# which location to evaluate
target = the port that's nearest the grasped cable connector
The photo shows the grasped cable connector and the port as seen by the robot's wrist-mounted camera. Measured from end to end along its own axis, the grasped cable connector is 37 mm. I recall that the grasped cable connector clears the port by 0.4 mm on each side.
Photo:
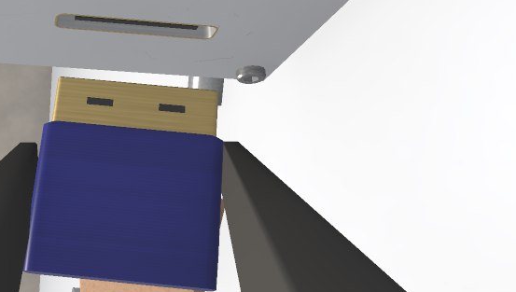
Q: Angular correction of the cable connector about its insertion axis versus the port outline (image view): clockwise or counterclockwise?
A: clockwise
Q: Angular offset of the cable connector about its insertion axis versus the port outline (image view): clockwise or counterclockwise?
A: counterclockwise
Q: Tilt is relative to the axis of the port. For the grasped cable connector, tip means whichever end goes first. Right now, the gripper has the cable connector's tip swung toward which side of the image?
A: Right
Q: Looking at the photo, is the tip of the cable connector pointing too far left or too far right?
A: It's pointing too far right.
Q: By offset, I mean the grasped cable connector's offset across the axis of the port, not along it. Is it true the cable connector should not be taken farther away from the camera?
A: Yes
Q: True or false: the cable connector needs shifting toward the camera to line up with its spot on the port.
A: True
